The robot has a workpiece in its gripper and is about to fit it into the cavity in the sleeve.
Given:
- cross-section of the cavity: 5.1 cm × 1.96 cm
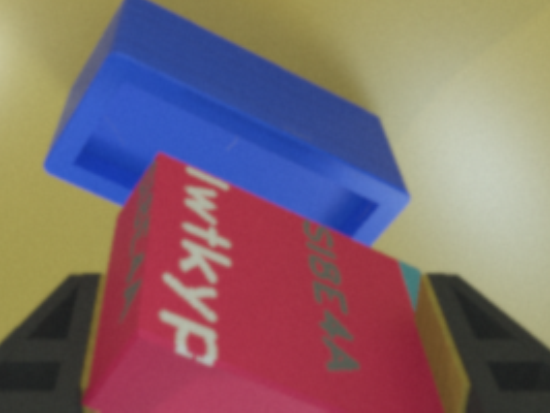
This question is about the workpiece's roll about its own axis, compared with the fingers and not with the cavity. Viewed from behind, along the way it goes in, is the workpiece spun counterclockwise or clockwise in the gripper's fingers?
clockwise

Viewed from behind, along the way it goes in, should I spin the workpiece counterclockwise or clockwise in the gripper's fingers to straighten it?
counterclockwise

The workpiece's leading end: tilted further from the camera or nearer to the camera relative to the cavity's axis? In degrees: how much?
0 deg

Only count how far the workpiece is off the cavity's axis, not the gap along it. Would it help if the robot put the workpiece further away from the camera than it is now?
Yes

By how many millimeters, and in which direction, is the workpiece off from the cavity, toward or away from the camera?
2.6 mm toward the camera
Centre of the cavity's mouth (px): (228, 184)
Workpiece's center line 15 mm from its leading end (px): (280, 337)
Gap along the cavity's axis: 14.3 mm
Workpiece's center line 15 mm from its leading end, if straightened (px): (280, 337)
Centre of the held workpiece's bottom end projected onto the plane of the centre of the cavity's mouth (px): (263, 171)
